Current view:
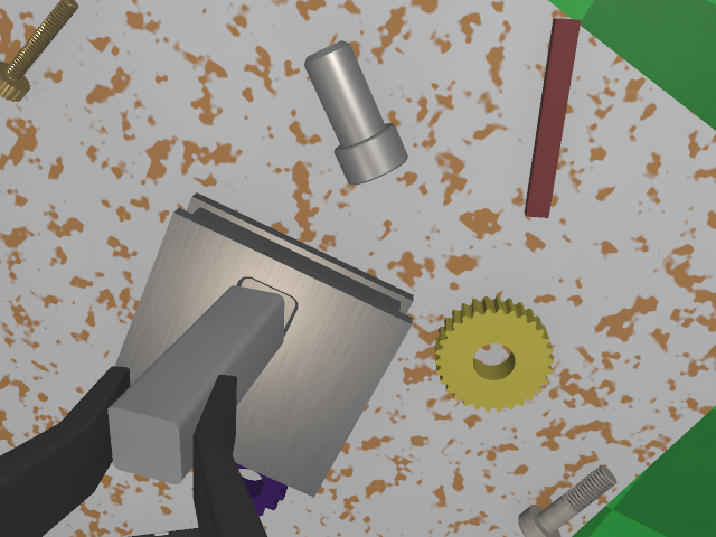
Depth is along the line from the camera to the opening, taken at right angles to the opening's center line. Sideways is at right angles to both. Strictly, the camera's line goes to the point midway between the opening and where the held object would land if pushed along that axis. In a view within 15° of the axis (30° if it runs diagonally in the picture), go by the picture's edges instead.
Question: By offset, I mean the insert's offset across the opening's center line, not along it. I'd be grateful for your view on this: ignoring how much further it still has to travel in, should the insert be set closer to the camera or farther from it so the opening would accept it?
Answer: farther
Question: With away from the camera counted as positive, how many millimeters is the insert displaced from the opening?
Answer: -5 mm
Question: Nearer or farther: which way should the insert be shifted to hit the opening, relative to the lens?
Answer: Farther
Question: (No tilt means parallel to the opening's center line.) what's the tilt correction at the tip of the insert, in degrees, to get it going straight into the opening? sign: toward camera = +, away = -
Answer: -8°
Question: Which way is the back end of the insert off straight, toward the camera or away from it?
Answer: Away from the camera, by 8°.
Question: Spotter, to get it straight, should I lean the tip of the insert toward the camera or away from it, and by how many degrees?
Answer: Away from the camera, 8°
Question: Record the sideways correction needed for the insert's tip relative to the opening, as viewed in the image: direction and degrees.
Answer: Left, 8°
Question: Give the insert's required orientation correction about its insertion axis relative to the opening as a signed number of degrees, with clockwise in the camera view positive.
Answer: 21°
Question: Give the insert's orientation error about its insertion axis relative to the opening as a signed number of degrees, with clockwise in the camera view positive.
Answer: -21°
